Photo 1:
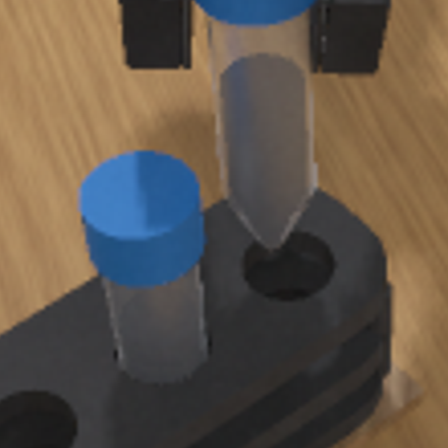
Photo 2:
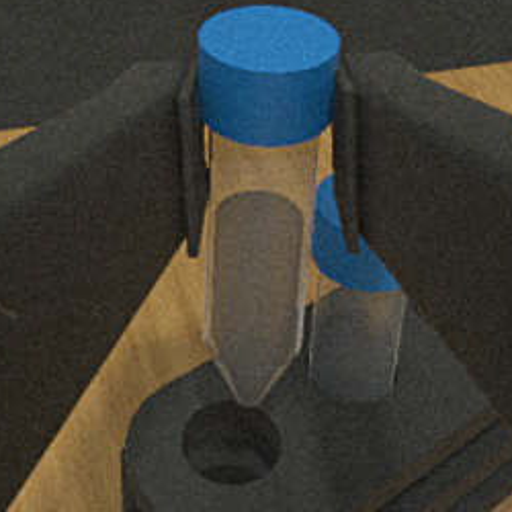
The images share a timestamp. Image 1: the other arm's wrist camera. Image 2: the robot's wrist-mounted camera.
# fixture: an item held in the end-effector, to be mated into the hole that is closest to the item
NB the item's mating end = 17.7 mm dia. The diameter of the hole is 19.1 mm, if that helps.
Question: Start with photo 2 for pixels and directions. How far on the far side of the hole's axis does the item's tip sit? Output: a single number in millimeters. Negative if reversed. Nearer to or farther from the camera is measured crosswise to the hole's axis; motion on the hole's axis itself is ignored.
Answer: +2.2
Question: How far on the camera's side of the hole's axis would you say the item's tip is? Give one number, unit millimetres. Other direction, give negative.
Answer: -2.2
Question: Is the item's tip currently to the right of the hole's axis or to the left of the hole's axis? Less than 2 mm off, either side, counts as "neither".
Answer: right
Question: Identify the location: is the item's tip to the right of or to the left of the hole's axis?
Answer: right
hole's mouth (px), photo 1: (288, 264)
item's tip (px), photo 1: (271, 241)
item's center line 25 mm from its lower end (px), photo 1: (266, 150)
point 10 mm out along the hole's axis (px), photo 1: (286, 231)
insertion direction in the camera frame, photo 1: [0.07, 0.58, 0.81]
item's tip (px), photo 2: (248, 397)
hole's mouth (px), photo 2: (231, 441)
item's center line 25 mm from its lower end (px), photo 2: (254, 296)
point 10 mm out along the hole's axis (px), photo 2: (233, 403)
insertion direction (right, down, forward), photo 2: [-0.02, 0.89, 0.45]
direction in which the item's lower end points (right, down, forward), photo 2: [-0.02, 0.89, 0.45]
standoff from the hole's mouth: 9.5 mm
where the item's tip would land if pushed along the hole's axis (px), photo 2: (246, 432)
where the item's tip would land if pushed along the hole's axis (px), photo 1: (273, 272)
